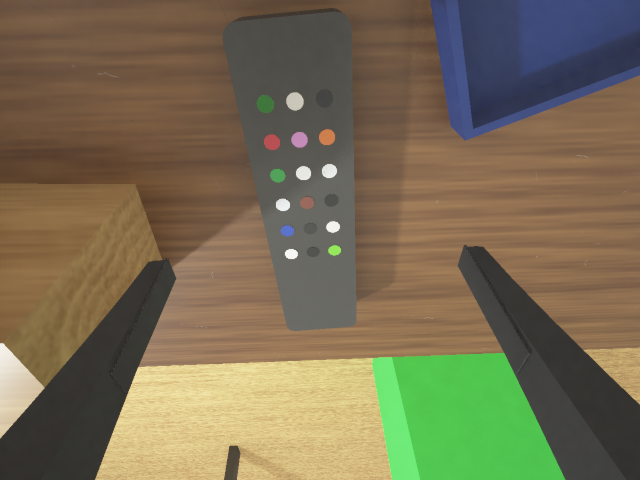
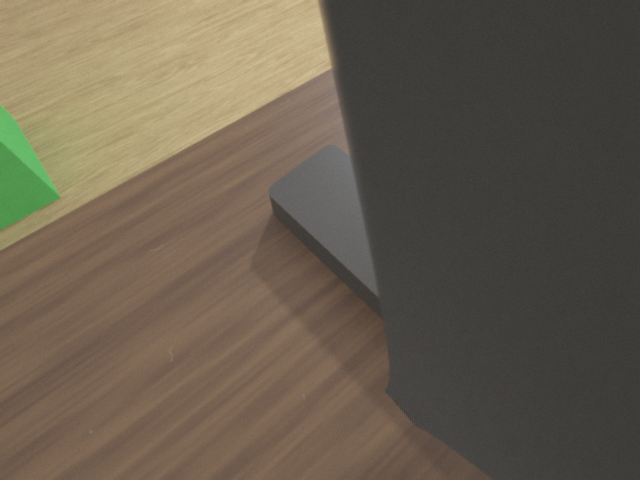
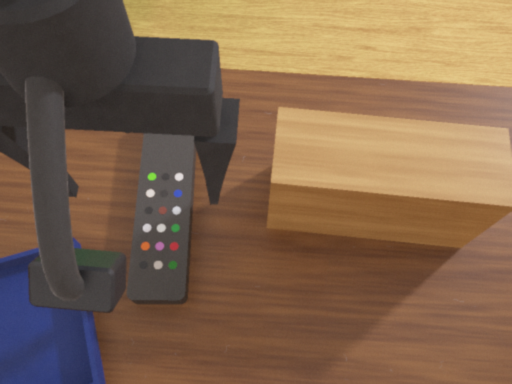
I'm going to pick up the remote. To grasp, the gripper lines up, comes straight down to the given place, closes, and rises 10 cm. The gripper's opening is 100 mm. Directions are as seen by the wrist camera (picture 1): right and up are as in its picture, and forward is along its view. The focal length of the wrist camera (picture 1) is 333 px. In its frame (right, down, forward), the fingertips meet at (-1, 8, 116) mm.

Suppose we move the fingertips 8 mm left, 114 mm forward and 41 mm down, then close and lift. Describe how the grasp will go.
It's held firmly, and lifts cleanly.

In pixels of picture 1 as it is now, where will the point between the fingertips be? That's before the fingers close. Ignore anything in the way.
(307, 310)

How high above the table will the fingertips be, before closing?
8 mm
